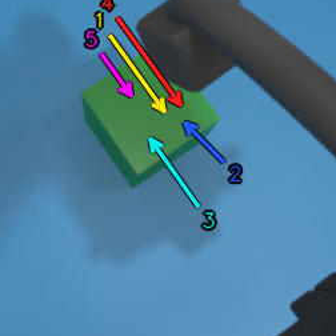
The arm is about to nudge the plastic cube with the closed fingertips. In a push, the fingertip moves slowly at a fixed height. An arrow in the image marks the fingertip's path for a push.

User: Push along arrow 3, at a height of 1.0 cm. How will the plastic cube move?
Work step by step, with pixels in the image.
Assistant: The push goes from (197, 205) to (151, 139).
In the image, it goes mostly up.
The center of mass is at (146, 119). Projected to the push's height, it's at (144, 127).
The push's line passes through the center of mass.
Pushing up, through the center of mass, slides it with almost no turn.
Answer: It slides along with almost no turn.
